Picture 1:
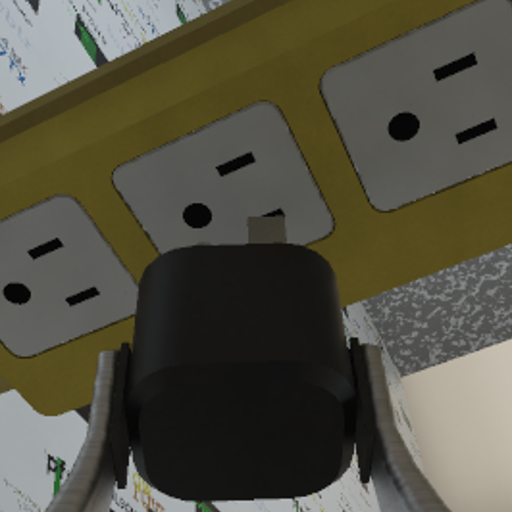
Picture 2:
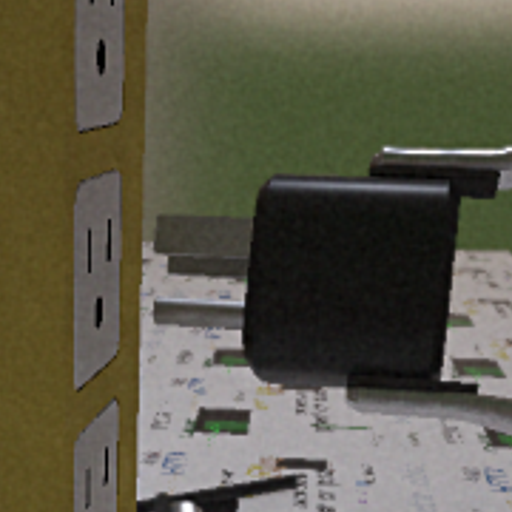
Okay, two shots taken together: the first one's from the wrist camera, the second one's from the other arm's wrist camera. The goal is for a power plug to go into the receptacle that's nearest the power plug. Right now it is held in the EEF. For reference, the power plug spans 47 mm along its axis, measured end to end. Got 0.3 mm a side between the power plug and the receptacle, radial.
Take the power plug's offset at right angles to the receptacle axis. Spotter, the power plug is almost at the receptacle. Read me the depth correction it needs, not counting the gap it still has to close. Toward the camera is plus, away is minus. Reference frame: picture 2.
+4 mm

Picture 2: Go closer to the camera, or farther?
Closer.

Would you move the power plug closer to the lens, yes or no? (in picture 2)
Yes

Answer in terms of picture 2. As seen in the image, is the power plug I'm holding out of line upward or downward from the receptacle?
upward
